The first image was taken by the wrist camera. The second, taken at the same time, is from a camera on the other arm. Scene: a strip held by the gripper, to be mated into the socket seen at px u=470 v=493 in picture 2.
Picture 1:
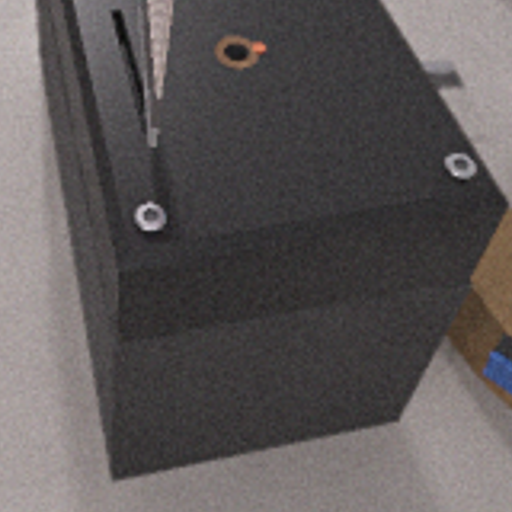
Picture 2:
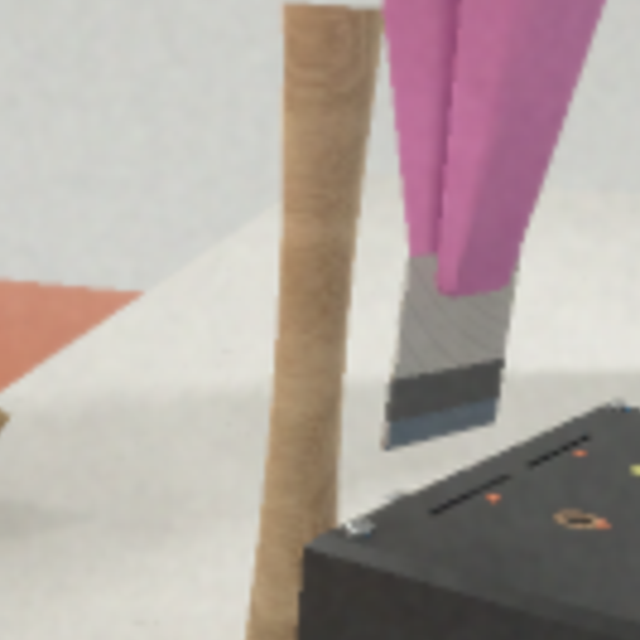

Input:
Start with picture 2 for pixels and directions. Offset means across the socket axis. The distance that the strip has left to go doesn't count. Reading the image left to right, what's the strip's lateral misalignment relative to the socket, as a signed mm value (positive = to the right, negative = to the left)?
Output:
-5.4 mm
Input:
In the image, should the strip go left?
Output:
No
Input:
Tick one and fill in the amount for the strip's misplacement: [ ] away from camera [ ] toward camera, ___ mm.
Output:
Toward camera, 9.9 mm
